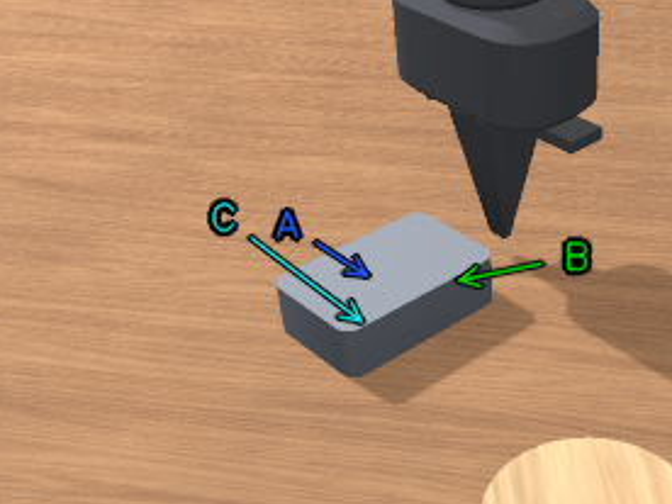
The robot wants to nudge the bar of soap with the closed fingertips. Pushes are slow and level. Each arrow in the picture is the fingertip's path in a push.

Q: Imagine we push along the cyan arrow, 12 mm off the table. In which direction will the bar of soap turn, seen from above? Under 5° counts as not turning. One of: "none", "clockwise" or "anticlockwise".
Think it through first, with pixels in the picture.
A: The push goes from [251, 238] to [360, 320].
In the picture, it goes mostly right.
The center of mass is at [387, 290].
The push's line passes below the center of mass.
Pushing right, below the center of mass, turns it counterclockwise.
Answer: anticlockwise
